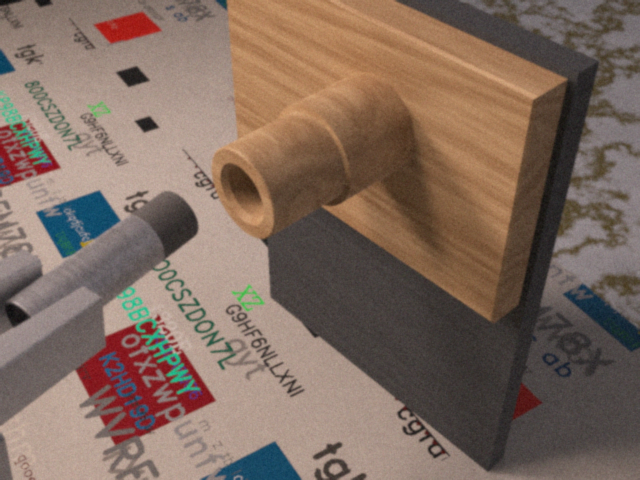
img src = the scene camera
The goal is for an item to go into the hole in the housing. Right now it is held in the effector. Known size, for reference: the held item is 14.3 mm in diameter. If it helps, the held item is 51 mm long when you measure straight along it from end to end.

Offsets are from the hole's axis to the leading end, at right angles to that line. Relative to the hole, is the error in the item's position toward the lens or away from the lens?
Away from the lens

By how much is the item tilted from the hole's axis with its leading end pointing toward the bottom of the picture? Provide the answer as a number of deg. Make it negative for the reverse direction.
-7.3

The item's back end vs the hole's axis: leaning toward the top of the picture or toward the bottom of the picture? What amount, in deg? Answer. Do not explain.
7.3° down

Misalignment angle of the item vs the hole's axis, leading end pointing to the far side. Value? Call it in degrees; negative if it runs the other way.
7.7

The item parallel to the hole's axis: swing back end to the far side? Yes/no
yes

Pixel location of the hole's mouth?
(241, 194)

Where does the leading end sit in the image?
(179, 213)

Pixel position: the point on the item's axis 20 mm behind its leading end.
(122, 255)

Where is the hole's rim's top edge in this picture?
(228, 169)

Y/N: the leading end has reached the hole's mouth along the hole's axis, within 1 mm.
no

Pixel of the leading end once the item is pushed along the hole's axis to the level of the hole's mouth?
(230, 186)
